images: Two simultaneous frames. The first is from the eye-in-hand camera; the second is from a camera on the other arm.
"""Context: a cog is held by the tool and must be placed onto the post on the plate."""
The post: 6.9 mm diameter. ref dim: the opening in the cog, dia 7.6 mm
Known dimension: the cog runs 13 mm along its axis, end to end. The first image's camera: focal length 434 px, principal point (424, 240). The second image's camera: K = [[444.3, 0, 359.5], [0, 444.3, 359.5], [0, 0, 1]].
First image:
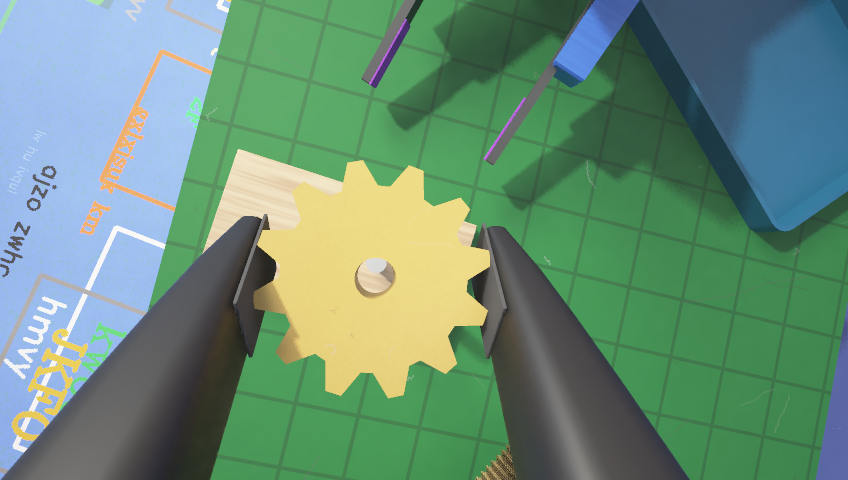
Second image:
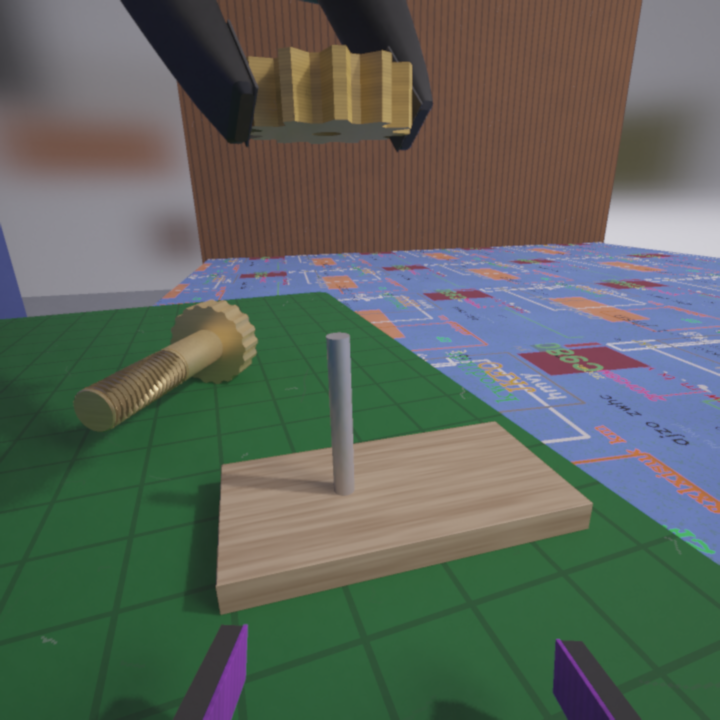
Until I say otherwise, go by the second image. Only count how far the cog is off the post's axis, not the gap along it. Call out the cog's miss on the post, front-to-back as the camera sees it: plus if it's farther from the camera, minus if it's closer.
+1.3 mm

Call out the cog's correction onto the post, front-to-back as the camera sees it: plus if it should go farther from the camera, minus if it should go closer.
-1.3 mm

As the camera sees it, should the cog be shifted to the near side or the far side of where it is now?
the near side
